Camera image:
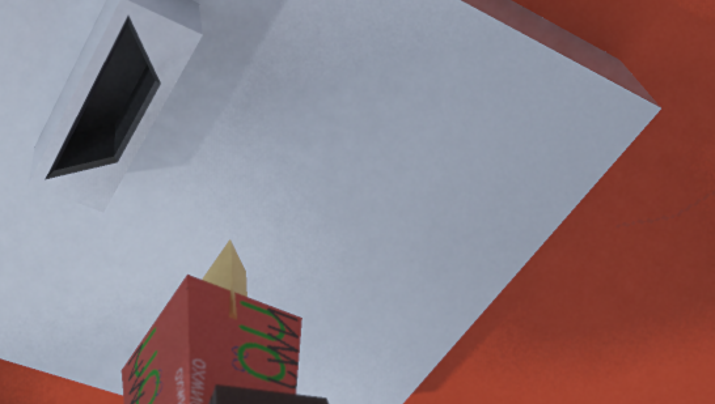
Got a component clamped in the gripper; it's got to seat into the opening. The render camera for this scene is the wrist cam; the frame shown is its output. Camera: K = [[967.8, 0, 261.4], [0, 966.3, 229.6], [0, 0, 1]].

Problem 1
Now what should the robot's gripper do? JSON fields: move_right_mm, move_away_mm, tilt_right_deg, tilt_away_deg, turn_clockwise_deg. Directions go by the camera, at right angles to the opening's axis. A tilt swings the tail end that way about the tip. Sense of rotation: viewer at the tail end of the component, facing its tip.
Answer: {"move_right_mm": -8.9, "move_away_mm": -13.3, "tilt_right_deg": 3, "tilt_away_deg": -3, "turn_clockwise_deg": 0}
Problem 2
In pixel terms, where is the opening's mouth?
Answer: [111, 112]
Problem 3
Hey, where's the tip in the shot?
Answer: [209, 292]
